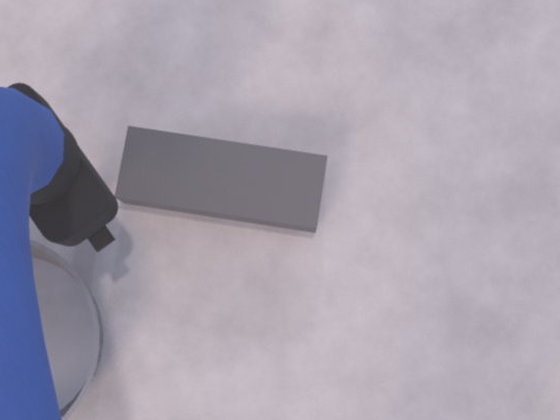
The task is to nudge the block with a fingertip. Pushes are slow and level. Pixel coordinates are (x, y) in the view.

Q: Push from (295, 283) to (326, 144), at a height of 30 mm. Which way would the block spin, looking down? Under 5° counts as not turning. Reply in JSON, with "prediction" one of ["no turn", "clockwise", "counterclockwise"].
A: {"prediction": "counterclockwise"}

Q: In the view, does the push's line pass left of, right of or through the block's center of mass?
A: Right of it

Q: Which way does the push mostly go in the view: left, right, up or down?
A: up
